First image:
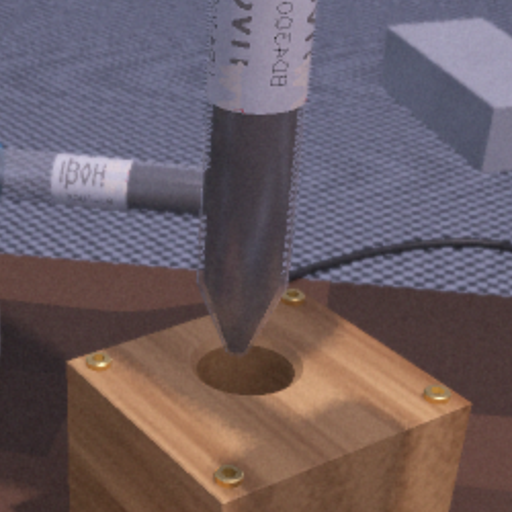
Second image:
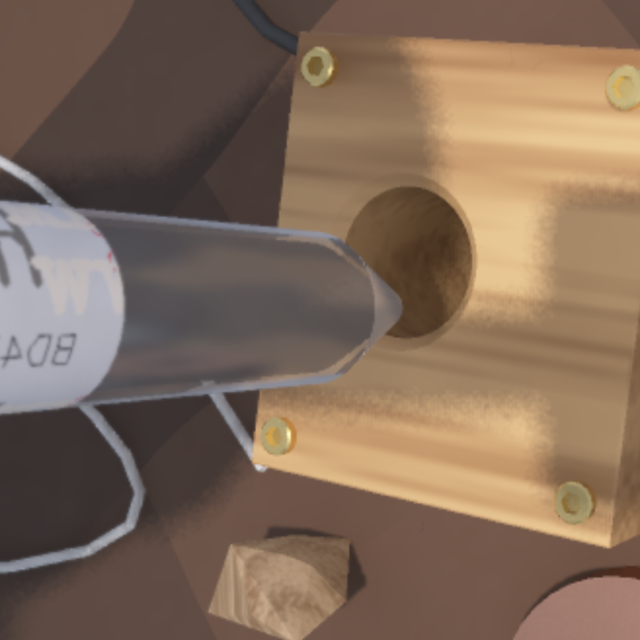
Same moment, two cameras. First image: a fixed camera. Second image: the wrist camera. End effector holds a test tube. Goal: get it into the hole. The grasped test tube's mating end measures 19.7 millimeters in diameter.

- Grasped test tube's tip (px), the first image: [236, 351]
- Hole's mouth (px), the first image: [246, 363]
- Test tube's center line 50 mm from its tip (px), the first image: [252, 140]
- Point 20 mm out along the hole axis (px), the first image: [252, 288]
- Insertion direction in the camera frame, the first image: [0.01, 0.80, 0.59]
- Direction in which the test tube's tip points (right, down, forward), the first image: [0.01, 0.80, 0.59]
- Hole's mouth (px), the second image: [398, 261]
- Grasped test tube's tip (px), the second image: [387, 307]
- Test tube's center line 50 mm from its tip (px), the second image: [120, 307]
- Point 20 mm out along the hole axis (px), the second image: [316, 256]
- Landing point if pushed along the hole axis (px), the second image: [416, 307]
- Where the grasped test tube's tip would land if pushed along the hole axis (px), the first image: [234, 379]
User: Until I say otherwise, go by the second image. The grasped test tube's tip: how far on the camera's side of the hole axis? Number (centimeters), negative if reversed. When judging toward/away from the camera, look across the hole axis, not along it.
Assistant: 0.3
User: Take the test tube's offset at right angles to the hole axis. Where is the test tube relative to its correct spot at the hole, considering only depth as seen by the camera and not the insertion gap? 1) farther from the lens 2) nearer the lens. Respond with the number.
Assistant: 2
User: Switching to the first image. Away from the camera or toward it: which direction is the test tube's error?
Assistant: Toward the camera.
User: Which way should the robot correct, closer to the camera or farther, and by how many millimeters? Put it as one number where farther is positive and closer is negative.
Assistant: +7 mm
